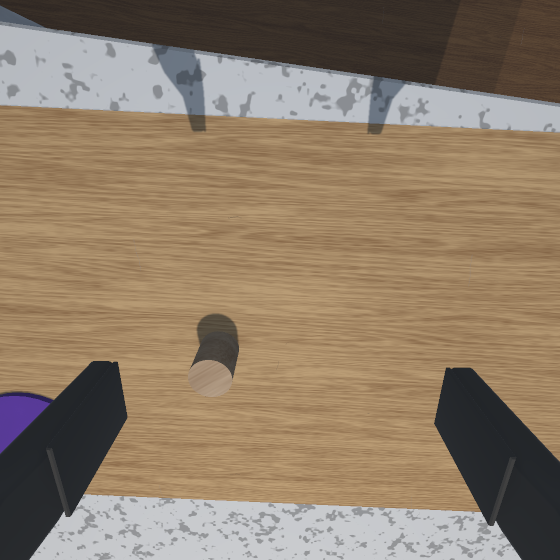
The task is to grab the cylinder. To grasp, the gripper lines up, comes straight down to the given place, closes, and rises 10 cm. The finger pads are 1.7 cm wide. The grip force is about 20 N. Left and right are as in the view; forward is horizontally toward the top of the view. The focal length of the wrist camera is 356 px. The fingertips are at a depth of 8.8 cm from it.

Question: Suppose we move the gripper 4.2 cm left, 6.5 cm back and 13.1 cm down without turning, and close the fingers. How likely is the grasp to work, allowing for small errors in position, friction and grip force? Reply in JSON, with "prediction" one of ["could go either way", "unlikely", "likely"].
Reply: {"prediction": "could go either way"}

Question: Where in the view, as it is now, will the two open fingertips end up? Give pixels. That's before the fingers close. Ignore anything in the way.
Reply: (159, 342) and (278, 344)

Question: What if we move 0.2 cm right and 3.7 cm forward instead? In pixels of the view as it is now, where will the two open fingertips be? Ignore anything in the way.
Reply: (106, 246) and (478, 252)

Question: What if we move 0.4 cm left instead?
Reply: (106, 390) and (421, 395)

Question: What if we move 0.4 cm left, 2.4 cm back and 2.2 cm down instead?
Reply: (151, 406) and (387, 410)

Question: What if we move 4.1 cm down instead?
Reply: (172, 315) and (392, 319)
